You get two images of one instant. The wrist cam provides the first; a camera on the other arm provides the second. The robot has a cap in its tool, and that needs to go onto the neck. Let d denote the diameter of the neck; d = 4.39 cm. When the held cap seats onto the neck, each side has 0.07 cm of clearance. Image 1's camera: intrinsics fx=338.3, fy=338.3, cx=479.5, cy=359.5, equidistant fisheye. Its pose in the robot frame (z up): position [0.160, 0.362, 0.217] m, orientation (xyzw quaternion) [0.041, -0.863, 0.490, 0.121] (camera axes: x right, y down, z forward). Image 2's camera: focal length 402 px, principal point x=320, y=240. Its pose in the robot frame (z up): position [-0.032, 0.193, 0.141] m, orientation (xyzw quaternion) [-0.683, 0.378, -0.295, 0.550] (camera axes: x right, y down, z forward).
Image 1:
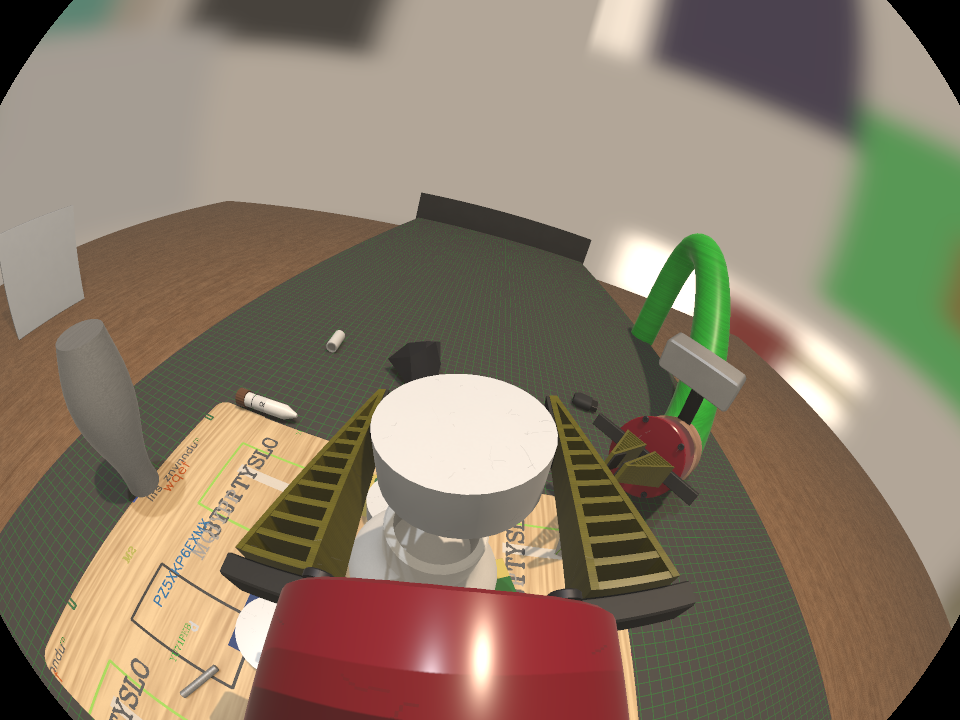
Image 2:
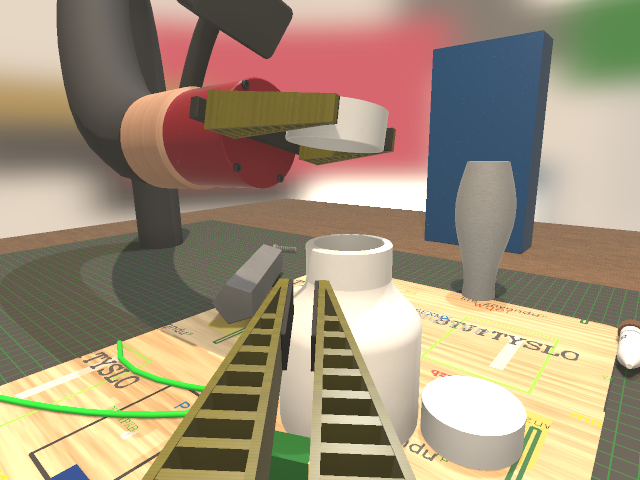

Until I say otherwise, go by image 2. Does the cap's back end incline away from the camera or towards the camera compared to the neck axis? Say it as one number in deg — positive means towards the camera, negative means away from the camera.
-6
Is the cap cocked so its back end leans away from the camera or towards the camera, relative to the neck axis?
Away
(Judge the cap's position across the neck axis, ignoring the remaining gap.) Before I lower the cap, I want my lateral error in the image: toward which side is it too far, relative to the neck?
The left.
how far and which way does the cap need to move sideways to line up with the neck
7.2 mm right
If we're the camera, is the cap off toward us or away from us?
away from us
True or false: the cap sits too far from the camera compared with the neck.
True
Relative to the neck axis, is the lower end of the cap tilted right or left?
Left
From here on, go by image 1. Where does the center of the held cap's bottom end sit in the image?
x=461, y=469
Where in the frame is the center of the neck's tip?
x=437, y=525
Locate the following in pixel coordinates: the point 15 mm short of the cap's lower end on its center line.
x=464, y=430
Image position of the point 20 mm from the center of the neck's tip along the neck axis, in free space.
x=446, y=499
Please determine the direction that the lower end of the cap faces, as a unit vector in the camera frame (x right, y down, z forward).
[-0.09, 0.88, 0.47]
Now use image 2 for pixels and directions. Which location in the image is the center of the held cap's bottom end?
x=334, y=145
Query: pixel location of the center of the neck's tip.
x=348, y=242
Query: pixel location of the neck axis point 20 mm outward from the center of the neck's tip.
x=349, y=203
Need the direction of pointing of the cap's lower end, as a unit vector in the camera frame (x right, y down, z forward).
[-0.12, 0.99, 0.11]
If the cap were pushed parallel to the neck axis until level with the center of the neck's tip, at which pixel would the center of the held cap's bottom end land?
x=334, y=240
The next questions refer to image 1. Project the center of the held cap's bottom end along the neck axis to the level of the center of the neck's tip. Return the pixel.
x=435, y=543
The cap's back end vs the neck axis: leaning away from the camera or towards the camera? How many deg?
Away, 1°
